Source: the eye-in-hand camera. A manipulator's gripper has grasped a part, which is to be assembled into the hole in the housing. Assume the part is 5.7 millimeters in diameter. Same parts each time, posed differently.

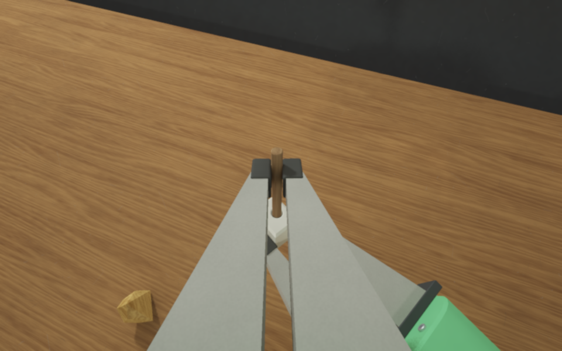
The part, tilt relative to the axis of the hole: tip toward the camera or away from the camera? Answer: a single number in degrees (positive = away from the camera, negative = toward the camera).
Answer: -7
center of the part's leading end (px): (276, 214)

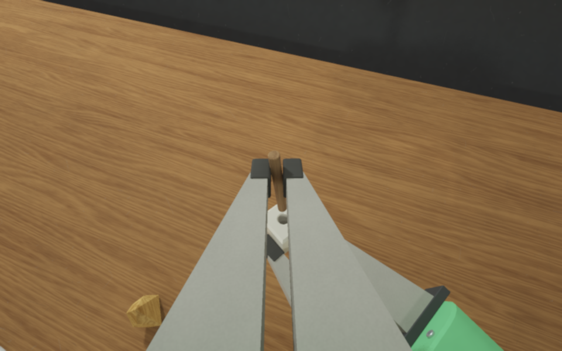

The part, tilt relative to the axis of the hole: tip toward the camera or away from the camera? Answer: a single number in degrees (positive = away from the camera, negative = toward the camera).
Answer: 0
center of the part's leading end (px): (282, 208)

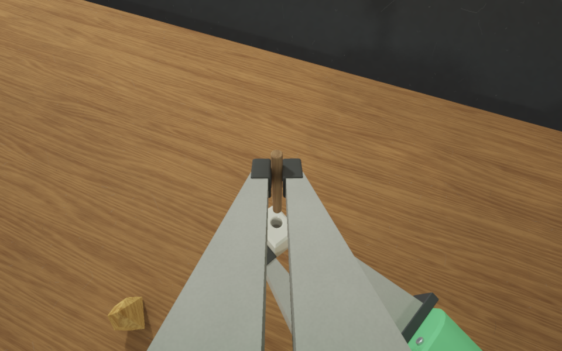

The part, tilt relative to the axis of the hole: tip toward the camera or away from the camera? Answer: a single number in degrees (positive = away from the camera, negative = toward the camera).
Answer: -1
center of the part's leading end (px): (277, 209)

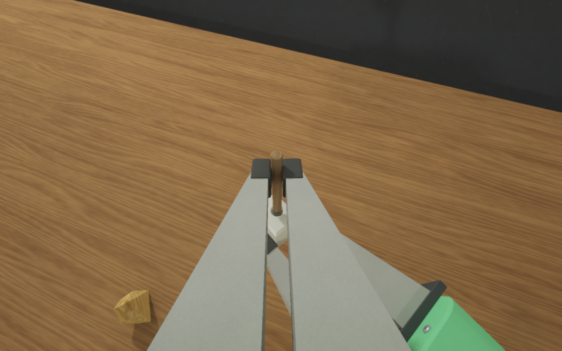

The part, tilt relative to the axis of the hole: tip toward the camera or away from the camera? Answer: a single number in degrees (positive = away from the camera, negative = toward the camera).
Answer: 0
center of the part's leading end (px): (277, 208)
